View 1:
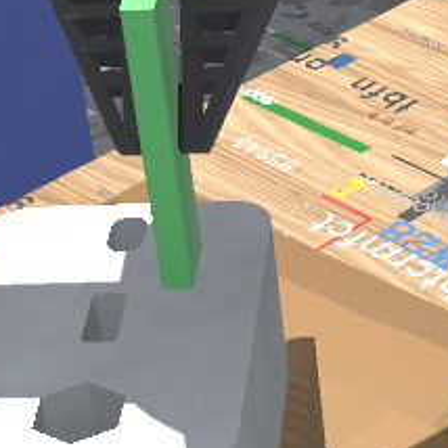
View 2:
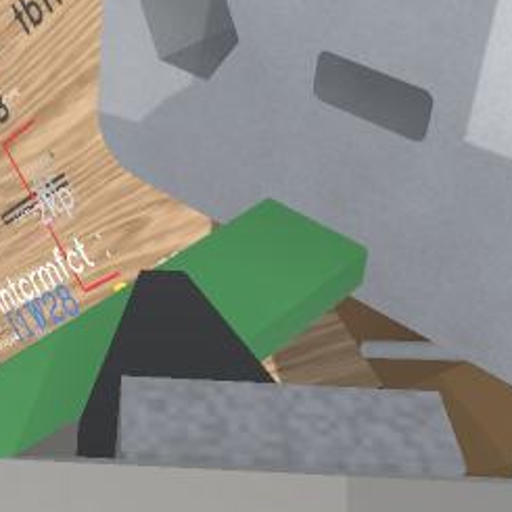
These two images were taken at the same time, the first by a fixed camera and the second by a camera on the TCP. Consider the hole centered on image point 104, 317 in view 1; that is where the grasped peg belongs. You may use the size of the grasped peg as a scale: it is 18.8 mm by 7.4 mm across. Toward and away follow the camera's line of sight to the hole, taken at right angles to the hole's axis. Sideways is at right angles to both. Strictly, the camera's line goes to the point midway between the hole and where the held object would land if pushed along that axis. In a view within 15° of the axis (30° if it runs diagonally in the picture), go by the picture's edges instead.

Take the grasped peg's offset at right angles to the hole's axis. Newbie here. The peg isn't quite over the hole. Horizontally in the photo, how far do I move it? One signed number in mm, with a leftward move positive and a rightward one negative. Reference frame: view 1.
+20.2 mm
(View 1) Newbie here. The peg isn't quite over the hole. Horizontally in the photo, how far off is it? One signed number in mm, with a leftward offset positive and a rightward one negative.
-20.2 mm
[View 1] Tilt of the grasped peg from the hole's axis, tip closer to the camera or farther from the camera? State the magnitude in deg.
0.0°
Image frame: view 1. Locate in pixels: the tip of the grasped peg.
(182, 266)
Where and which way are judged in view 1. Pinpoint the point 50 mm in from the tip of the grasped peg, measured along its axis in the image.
(155, 80)
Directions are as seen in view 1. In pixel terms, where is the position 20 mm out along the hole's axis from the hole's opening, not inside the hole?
(92, 248)
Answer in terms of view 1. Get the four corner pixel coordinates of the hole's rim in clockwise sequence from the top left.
(93, 293), (128, 292), (116, 341), (79, 342)
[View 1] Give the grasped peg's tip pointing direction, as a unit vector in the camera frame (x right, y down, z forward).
[0.07, 0.82, 0.57]
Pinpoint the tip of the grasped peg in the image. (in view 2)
(312, 241)
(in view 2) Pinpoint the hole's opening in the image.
(370, 95)
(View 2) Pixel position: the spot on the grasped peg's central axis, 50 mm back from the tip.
(81, 401)
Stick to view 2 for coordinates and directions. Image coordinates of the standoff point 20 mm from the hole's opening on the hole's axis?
(294, 138)
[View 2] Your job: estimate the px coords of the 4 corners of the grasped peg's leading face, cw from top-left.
(265, 195), (369, 248), (361, 289), (259, 233)
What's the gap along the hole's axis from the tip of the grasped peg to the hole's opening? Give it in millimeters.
12.9 mm
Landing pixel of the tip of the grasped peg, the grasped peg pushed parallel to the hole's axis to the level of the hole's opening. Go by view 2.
(357, 209)
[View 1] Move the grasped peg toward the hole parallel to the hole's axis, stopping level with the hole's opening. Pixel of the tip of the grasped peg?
(188, 311)
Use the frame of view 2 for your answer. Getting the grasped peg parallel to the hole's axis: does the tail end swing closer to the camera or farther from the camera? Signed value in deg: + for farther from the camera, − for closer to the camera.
0.0
